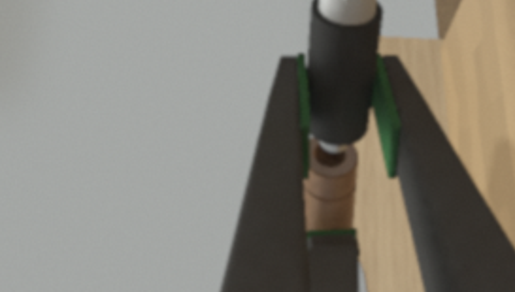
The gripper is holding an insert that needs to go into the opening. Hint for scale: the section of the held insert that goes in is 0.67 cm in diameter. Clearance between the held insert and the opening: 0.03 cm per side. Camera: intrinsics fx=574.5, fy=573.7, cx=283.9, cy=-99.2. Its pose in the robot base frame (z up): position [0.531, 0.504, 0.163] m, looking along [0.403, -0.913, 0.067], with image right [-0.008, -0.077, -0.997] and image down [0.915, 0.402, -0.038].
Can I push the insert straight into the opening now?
No. Tilt the insert's rear end 2° left, pivoting on its tip. Move the insert 0.07 cm left and 0.47 cm away from the camera. Then guide it straight in.

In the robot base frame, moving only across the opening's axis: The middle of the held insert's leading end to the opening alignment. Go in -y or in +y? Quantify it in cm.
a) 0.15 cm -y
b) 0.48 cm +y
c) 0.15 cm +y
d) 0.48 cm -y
d

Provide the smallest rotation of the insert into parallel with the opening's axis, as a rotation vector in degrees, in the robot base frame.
[0, 2, 0]

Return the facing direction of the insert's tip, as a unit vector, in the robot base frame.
[1.00, 0.00, 0.03]

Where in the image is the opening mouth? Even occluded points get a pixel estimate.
[330, 153]

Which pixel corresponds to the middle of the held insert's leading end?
[334, 140]

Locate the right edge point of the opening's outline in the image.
[345, 155]

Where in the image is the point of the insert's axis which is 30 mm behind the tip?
[344, 29]

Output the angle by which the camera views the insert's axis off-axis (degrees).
44°

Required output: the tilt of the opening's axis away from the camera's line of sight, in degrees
43°

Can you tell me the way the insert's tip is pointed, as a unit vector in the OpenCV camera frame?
[-0.04, 0.92, 0.40]

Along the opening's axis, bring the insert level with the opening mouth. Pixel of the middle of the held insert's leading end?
[332, 170]

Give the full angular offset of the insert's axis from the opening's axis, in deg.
2°
